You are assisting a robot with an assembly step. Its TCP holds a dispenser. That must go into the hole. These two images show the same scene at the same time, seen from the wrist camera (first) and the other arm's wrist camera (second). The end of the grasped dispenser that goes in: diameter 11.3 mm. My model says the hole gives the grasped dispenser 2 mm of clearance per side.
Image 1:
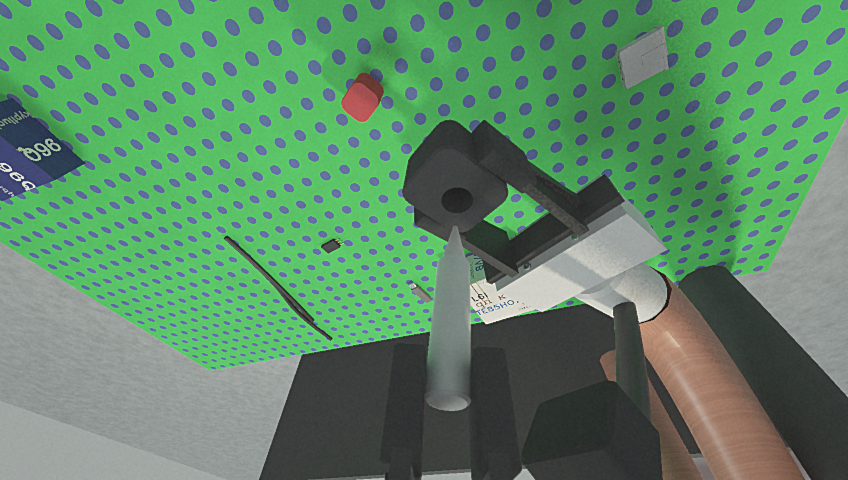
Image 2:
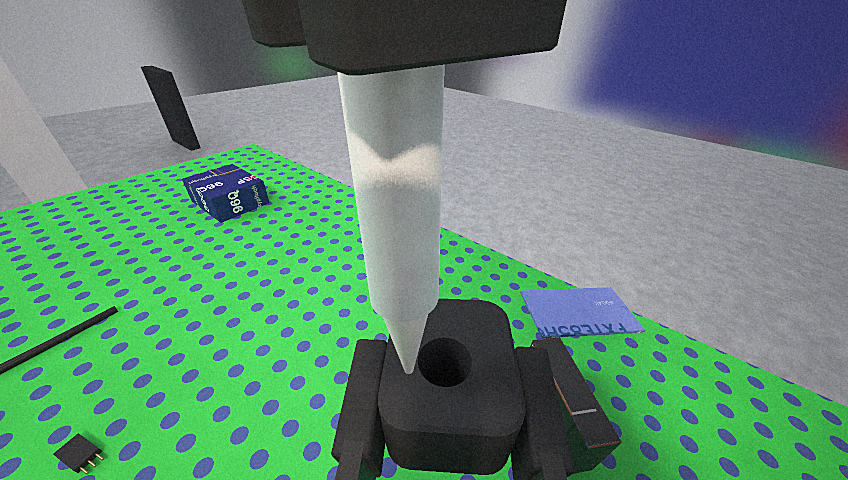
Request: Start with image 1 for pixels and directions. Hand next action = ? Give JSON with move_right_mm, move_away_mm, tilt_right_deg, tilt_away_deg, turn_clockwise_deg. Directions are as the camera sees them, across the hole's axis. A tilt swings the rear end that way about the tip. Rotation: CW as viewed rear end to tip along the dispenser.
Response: {"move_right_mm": 1.1, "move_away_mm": -11.6, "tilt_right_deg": 2, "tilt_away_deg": 2, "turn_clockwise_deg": 0}
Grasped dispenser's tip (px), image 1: [455, 227]
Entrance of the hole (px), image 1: [457, 200]
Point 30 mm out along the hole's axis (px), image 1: [458, 244]
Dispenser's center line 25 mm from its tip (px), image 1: [453, 264]
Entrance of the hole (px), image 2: [444, 360]
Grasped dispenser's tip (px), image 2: [408, 370]
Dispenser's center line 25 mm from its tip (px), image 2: [404, 298]
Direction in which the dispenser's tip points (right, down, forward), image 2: [0.01, 0.83, 0.56]
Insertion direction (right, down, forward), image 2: [0.01, 0.80, 0.60]
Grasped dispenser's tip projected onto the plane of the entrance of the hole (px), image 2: [409, 382]
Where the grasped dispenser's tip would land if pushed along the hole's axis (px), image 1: [455, 219]
